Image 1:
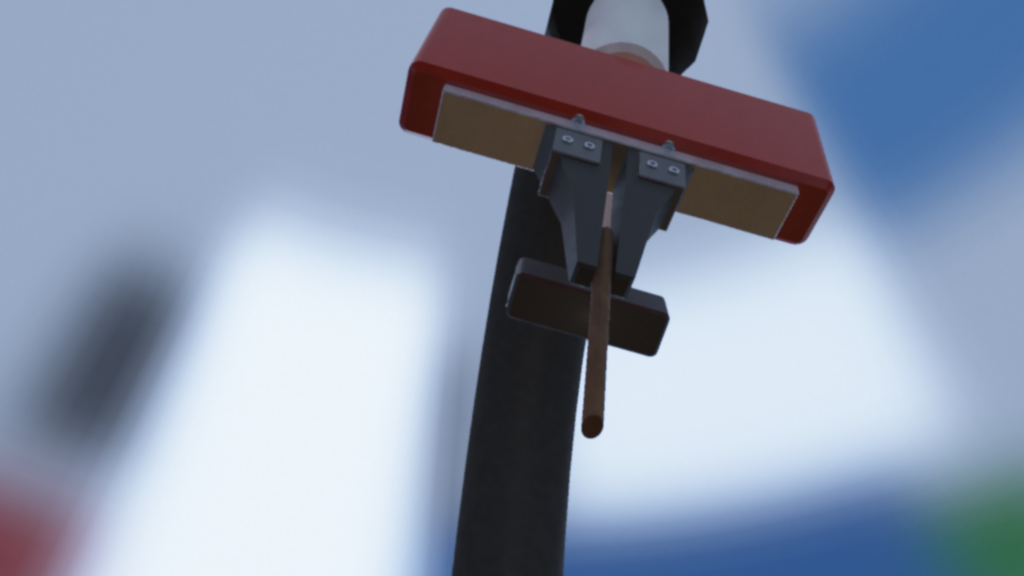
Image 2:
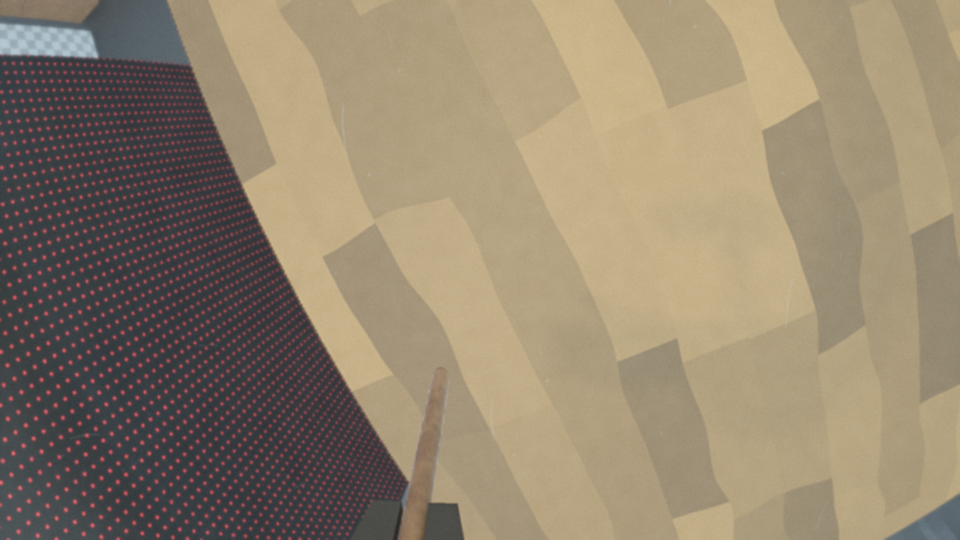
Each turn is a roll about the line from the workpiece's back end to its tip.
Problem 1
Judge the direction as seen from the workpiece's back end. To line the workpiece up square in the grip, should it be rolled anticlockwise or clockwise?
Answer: Anticlockwise
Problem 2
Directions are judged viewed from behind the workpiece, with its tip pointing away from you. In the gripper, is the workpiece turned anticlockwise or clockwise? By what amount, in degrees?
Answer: 4.7° clockwise
